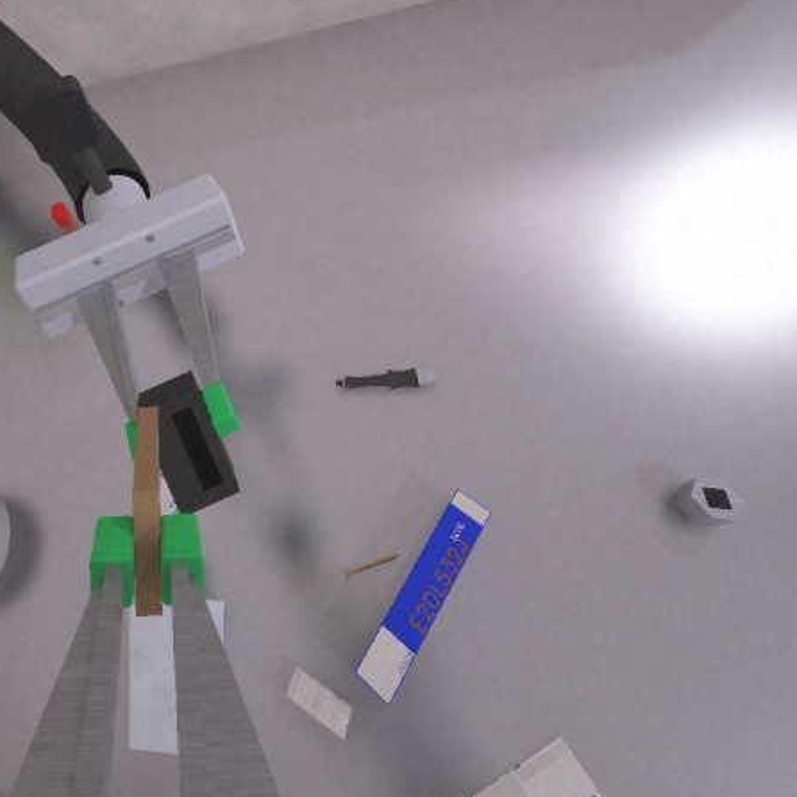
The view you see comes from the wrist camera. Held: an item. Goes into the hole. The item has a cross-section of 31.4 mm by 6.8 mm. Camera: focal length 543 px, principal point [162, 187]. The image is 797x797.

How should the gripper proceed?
Roll the item 22 degrees counterclockwise, as seen from its back end. Move the item 1.81 cm right and 1.17 cm away from the camera. Then push it straight in.
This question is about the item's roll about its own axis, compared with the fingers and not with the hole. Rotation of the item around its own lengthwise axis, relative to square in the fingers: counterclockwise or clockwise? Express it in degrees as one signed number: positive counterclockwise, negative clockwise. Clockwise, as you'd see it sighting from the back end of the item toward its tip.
0
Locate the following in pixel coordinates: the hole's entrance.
[197, 449]
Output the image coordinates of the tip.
[149, 450]
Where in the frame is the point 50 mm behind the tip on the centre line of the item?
[147, 536]
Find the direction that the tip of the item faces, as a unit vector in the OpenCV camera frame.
[-0.01, 0.02, 1.00]
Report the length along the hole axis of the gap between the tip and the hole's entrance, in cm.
2.27 cm
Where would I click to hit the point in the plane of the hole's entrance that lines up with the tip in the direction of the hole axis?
[150, 424]
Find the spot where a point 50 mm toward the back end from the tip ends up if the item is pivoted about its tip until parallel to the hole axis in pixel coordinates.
[147, 536]
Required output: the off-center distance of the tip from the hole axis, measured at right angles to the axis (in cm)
2.16 cm
